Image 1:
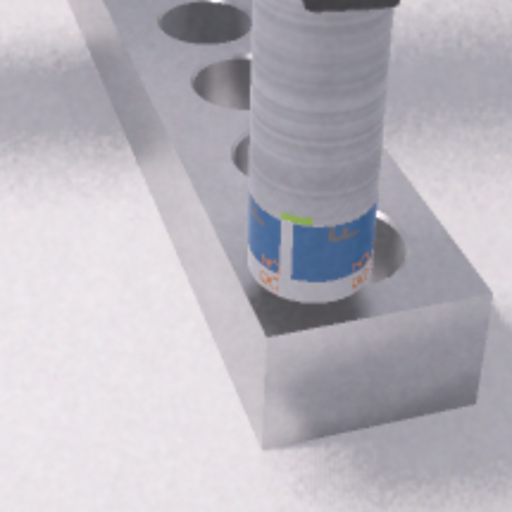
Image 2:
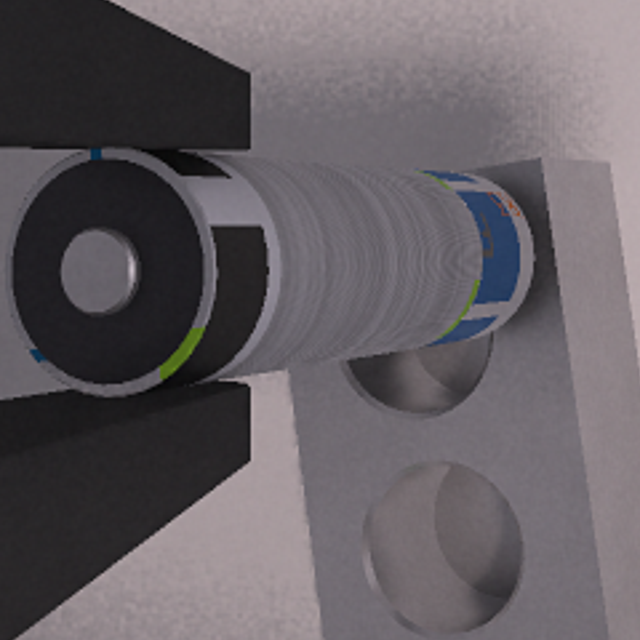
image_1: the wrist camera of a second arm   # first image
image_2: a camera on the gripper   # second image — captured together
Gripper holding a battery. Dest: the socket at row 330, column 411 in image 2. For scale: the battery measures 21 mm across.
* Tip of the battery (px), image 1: (309, 262)
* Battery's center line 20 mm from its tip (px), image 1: (314, 165)
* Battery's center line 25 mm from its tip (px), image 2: (362, 260)
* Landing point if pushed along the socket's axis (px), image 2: (472, 255)
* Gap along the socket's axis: 4 mm
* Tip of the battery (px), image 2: (457, 256)
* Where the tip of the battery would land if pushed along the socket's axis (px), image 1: (308, 282)
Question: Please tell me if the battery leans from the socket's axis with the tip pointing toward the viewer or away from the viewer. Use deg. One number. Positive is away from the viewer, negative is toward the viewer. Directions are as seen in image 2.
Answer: 1
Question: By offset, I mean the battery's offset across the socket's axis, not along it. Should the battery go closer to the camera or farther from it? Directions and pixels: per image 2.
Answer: Farther
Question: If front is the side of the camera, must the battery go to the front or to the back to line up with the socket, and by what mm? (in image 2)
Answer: To the back, 10 mm.
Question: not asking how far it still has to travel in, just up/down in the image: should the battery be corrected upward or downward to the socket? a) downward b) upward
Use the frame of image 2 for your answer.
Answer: a
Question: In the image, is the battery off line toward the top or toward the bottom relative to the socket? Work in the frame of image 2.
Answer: Toward the top
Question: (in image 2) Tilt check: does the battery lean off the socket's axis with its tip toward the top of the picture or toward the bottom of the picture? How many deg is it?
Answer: 1° down
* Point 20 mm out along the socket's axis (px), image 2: (333, 343)
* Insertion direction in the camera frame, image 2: [0.32, 0.01, 0.95]
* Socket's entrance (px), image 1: (344, 242)
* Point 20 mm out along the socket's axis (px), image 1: (351, 148)
